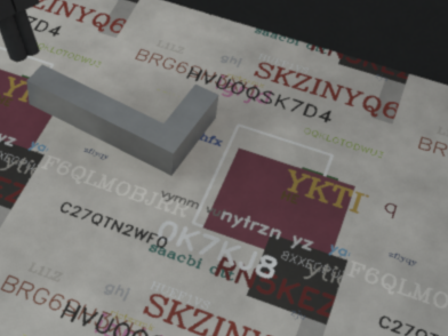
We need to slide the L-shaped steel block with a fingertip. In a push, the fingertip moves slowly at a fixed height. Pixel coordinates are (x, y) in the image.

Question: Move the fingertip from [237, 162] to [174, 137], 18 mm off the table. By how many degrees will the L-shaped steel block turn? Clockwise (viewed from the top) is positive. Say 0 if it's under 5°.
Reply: 0
